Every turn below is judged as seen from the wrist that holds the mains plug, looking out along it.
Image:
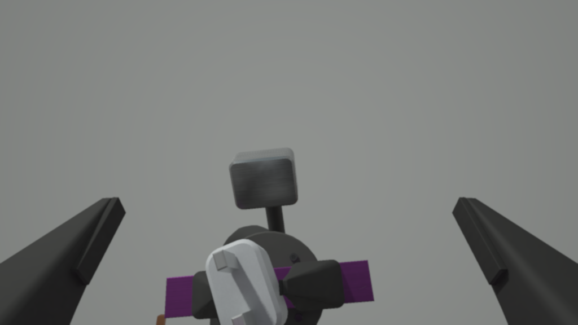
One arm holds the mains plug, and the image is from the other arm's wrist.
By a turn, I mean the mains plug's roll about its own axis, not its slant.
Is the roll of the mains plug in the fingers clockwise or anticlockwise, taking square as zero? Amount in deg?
clockwise, 17°
